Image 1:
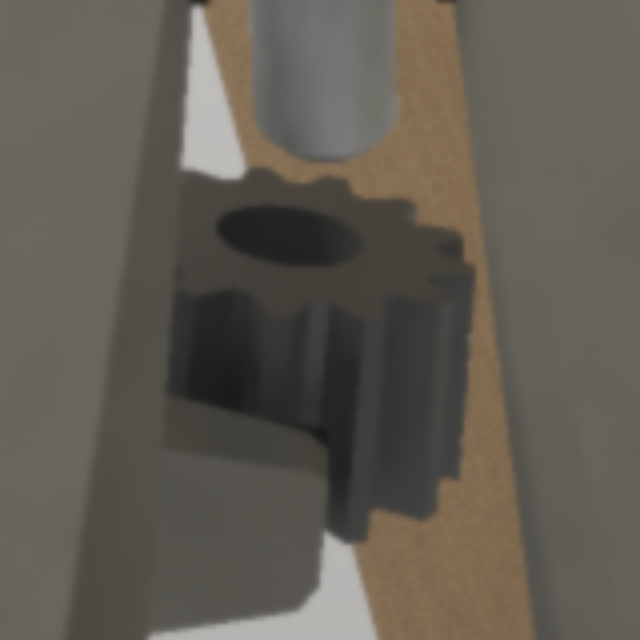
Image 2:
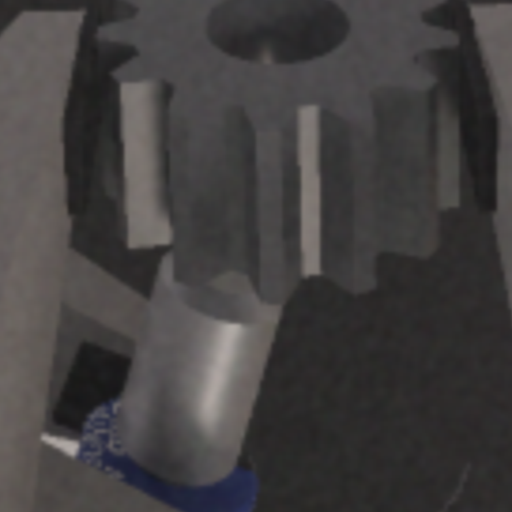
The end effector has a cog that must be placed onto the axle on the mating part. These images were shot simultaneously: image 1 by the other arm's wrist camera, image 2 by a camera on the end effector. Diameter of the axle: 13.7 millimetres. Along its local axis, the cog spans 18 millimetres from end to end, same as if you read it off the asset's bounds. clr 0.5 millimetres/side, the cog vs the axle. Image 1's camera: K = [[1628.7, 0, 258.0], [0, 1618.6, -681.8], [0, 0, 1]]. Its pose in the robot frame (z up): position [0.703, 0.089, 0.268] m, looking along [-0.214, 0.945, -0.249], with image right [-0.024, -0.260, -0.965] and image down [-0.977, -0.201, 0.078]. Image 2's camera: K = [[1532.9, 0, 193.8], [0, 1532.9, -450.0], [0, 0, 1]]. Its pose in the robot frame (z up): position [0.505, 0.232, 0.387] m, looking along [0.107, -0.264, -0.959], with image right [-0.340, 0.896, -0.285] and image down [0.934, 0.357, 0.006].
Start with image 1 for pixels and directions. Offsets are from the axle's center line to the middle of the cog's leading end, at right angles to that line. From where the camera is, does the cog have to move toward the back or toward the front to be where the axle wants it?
front

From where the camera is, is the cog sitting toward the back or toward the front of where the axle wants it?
back

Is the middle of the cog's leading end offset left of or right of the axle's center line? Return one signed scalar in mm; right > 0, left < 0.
-3.8

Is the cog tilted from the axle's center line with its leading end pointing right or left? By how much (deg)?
right, 7.4°

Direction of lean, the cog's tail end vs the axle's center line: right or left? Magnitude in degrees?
left, 7.4°

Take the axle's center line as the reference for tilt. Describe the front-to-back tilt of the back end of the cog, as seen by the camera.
Leaning toward the camera

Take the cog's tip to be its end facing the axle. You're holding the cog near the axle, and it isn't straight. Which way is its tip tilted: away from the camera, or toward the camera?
away
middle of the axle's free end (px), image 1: (325, 130)
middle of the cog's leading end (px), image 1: (289, 235)
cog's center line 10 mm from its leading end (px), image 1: (279, 344)
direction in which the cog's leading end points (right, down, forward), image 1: [0.10, -0.98, 0.16]
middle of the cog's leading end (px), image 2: (281, 180)
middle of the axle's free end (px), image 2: (226, 265)
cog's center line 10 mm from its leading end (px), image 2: (278, 94)
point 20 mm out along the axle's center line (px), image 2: (277, 93)
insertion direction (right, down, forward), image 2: [-0.27, 0.96, 0.10]
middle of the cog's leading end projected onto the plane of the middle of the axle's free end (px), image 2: (247, 292)
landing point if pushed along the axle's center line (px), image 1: (286, 116)
